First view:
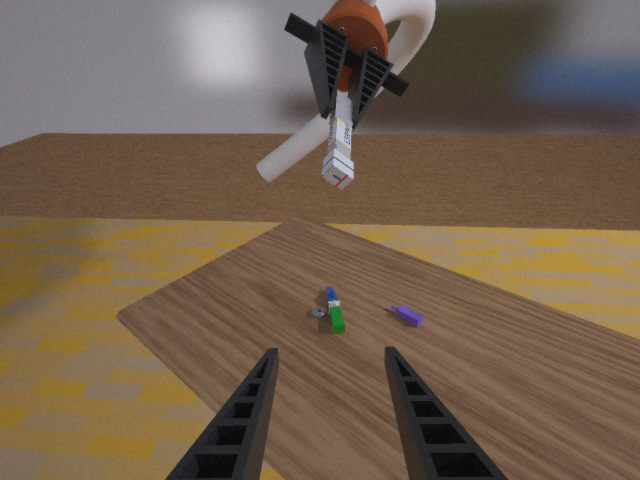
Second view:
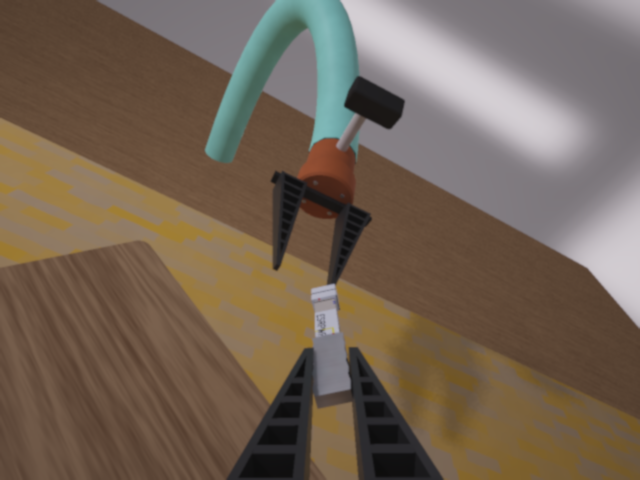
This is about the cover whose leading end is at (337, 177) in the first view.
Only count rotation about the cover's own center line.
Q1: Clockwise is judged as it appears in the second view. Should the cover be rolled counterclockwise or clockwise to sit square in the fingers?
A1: clockwise
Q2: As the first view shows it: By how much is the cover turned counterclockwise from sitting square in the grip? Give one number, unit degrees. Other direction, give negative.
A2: -11
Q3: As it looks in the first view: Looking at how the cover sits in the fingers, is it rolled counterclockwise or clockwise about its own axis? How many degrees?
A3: 11° clockwise
